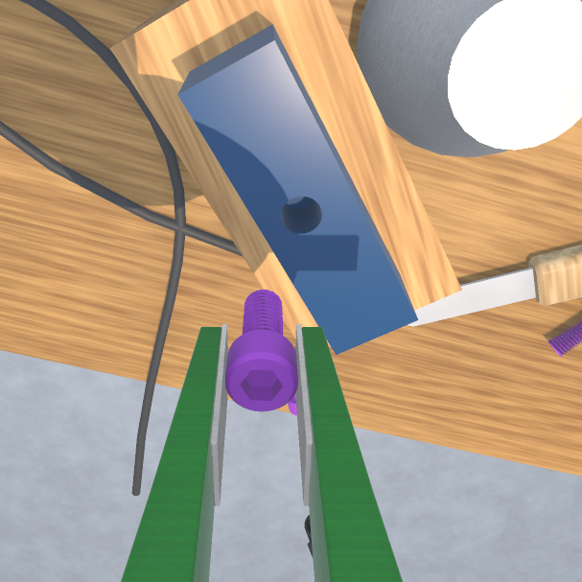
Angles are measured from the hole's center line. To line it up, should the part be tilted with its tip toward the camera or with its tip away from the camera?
Tilt it 2.7° with its tip toward the camera.
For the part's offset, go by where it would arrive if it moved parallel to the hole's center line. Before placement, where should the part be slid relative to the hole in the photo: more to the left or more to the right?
It should be slid more to the right.
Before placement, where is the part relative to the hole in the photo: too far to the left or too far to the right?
It's too far to the left.
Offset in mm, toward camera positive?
-19.6 mm
